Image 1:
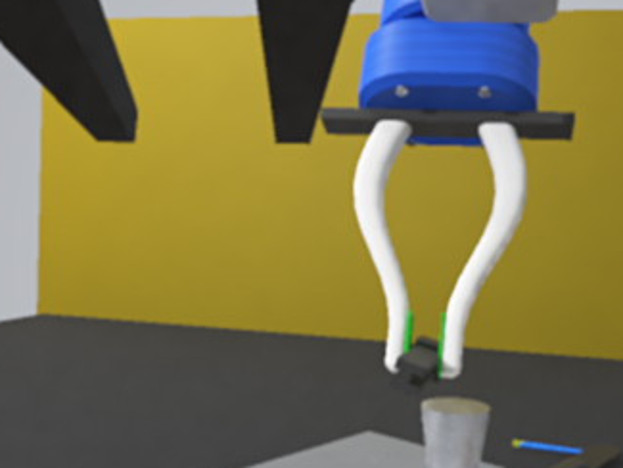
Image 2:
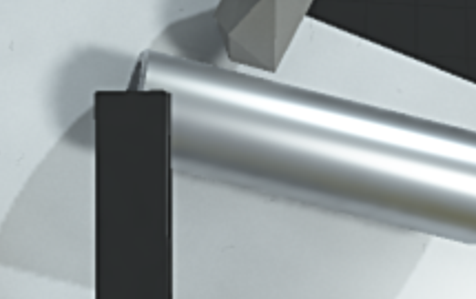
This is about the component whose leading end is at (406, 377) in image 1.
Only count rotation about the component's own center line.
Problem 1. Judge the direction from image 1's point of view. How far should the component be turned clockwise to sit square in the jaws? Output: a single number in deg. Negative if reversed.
-16
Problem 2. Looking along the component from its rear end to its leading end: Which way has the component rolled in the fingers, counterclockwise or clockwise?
Counterclockwise
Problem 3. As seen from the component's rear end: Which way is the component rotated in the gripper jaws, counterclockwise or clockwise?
Counterclockwise
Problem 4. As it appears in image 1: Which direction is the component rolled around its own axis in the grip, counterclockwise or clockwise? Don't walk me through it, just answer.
Clockwise
